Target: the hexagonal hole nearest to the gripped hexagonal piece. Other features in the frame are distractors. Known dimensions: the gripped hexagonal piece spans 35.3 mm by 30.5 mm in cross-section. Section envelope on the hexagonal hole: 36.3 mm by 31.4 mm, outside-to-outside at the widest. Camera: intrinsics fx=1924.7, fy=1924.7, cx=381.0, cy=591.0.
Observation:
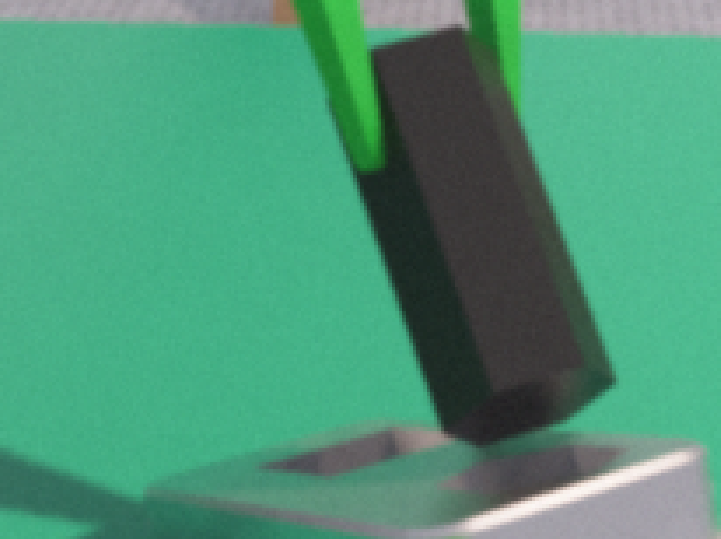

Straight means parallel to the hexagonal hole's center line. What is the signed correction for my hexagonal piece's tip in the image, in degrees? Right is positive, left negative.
-9°

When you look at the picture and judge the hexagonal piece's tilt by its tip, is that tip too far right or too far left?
The tip is too far right.

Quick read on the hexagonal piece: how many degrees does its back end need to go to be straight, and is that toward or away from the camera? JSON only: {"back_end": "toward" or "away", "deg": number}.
{"back_end": "toward", "deg": 26}

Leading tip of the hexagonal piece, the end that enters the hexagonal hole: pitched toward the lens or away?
Toward the lens

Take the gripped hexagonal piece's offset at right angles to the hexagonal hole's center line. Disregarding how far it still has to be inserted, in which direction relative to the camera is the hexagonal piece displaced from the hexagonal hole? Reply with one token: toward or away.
away

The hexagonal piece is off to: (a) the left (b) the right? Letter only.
b

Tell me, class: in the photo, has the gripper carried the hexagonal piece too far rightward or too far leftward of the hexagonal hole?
It has carried it too far rightward.
